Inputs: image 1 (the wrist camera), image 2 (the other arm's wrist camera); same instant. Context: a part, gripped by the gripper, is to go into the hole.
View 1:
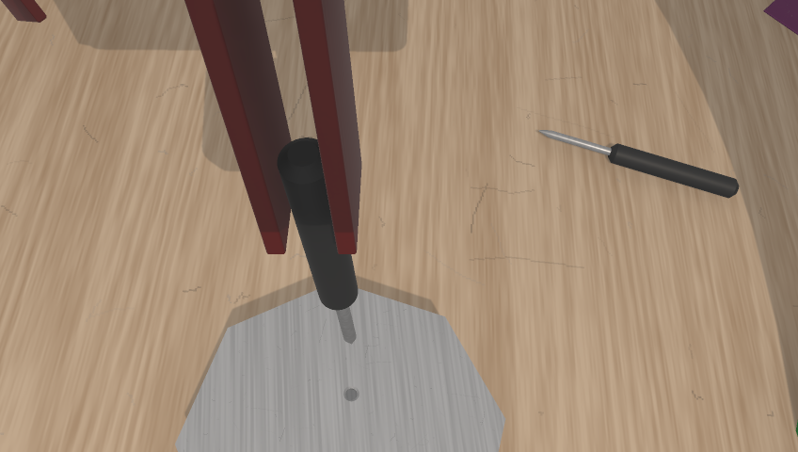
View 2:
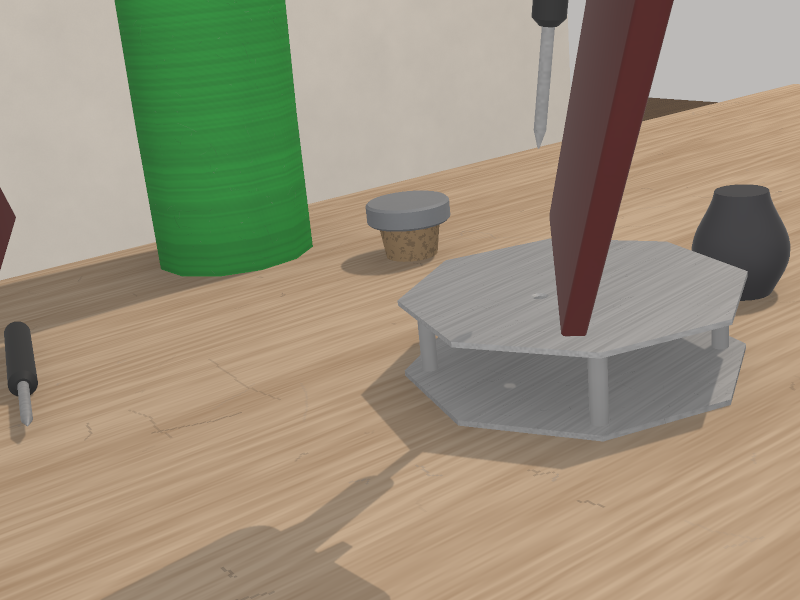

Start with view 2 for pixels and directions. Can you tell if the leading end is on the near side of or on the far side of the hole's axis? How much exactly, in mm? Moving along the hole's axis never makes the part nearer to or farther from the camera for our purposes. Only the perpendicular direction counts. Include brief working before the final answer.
View 2: leading end at (538, 148), hole at (539, 296)
View 1: leading end at (351, 343), hole at (351, 393)
Let g be the gap along the axis, d the offset away from view 2's camera, and s the offset to the right in view 2
s ≈ 1.8 mm
In view 2 it looks 40.0 mm out along the axis: 0.94 g + 0.33 d = 40.0
In view 1 it looks -3.0 mm across the axis (right is positive): 0.83 d - 0.55 s = -3.0
Solving: g = 43.4 mm, d = -2.4 mm
Final answer: near side, 2.4 mm

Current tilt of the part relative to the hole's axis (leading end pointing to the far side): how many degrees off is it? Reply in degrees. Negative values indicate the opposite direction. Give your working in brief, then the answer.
If it were straight, the part would be seen about 79° from end-on
It's seen about 74° from end-on
Its top leans 79 - 74 = 5° to the near side, so its leading end points to the far side
Final answer: 5

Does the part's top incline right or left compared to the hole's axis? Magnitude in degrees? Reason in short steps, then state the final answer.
Leading end at (538, 148)
30 mm back along its center line: (547, 35)
If it were straight, that would be at (532, 34)
The difference has a component of 14.7 px right
At about 3.91 px/mm, that's 14.7 / 3.91 = 3.8 mm
Its top leans asin(3.8 / 30) = 7° that way, so its leading end points left
Final answer: right, 7°

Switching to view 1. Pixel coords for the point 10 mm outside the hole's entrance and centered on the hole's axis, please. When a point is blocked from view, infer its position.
(353, 383)

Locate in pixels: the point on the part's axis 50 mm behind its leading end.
(330, 262)

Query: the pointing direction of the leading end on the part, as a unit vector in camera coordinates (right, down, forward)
[0.02, 0.48, 0.88]

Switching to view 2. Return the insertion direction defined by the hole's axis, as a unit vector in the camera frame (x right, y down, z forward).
[0.10, 0.94, 0.33]

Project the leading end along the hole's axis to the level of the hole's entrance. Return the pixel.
(545, 298)

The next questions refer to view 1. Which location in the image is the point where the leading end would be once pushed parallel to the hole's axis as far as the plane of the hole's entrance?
(342, 391)

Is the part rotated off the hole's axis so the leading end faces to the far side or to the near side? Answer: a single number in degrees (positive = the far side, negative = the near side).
3
